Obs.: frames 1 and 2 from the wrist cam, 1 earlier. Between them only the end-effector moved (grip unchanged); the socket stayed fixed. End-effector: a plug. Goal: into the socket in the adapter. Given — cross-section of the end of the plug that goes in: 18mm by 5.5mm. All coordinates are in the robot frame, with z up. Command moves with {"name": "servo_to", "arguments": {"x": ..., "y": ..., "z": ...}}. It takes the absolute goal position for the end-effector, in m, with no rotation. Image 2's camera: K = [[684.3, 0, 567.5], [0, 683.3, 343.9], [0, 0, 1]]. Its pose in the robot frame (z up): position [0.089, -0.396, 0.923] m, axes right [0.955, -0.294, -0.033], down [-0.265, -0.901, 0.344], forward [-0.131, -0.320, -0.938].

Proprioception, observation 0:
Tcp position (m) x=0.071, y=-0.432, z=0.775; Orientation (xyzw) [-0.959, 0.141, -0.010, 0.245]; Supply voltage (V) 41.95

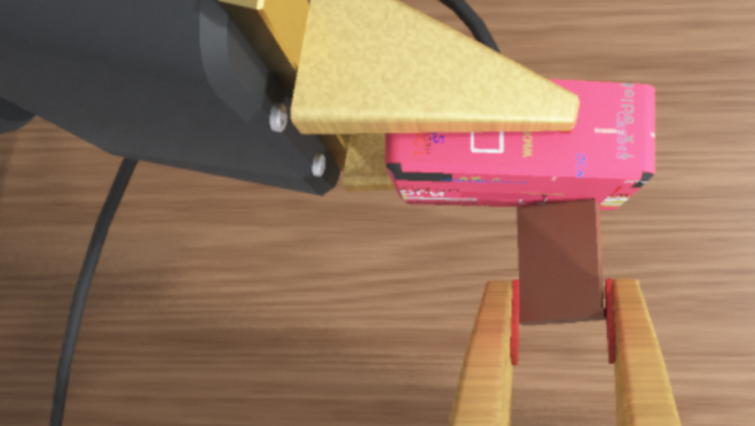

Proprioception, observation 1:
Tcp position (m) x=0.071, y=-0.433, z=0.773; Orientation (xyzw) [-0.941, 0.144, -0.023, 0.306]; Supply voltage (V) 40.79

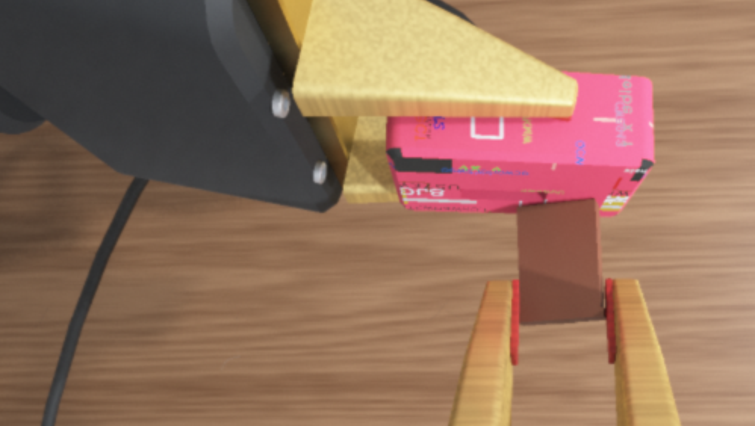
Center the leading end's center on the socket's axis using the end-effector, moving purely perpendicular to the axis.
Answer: {"name": "servo_to", "arguments": {"x": 0.061, "y": -0.427, "z": 0.779}}
